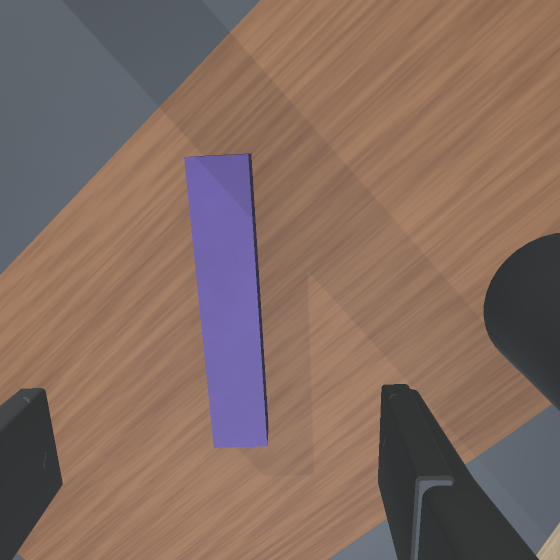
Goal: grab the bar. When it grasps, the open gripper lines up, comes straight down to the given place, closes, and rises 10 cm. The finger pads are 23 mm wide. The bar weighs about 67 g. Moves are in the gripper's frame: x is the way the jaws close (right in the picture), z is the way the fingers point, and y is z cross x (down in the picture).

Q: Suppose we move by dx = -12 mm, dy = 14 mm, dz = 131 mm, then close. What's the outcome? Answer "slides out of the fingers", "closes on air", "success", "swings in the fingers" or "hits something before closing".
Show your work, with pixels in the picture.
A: Open fingertips: [161, 307] and [308, 305]
Their height above the table: 8 mm
Way in: clear.
The fingers overlap it by 9 mm from their tips.
Width at the pads: 28 mm
Once gripped, the pads press on it head-on.
Weight: about 67 g
Center of mass: [231, 308], 1 mm horizontally from the middle of where it's gripped
The pads can hold that.
Answer: success
